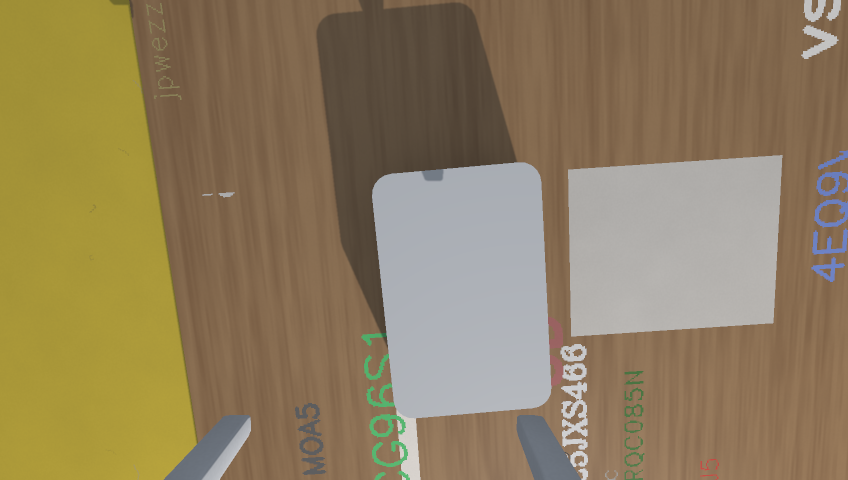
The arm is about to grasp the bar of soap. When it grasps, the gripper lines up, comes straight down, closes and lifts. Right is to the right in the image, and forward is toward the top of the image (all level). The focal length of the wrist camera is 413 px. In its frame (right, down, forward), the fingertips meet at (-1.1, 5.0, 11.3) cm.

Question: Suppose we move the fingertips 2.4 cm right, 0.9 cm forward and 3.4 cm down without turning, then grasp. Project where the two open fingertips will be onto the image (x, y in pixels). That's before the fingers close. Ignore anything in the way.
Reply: (357, 344) and (563, 345)

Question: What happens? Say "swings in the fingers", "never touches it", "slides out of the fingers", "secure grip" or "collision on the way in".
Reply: secure grip
